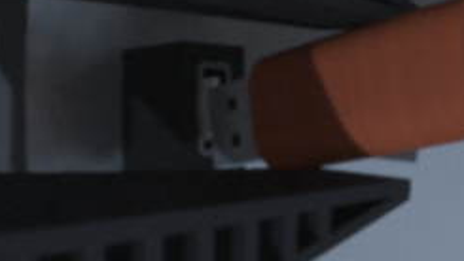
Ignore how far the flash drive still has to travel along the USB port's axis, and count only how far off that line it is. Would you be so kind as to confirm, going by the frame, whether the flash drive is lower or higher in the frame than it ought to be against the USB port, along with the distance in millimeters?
Lower, 3.0 mm
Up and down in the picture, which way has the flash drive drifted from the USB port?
Down
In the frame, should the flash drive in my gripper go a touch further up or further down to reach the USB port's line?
up
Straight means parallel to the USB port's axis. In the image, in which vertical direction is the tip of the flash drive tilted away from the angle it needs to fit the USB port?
Down
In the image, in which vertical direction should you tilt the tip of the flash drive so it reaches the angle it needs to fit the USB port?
Up
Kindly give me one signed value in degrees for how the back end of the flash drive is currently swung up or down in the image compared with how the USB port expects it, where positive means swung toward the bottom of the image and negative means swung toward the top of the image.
-9°
